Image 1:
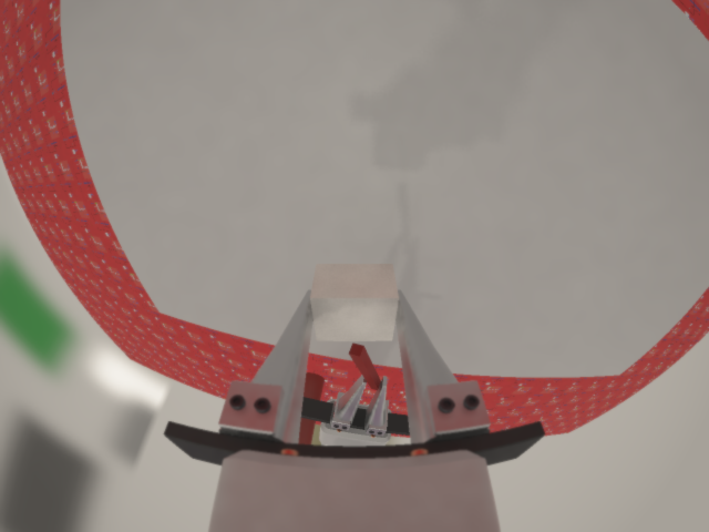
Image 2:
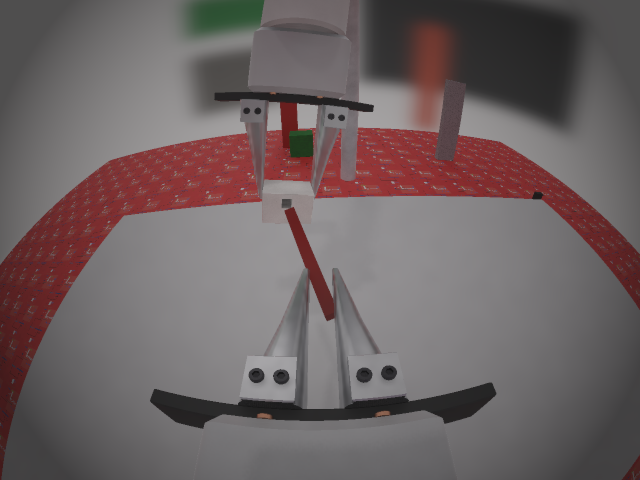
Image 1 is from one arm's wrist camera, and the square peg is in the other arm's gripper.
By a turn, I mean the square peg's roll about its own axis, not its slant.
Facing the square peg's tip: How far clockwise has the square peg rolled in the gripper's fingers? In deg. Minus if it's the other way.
10

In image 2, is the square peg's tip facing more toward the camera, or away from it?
Away

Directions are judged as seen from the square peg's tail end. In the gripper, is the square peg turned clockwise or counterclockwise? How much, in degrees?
10 degrees counterclockwise
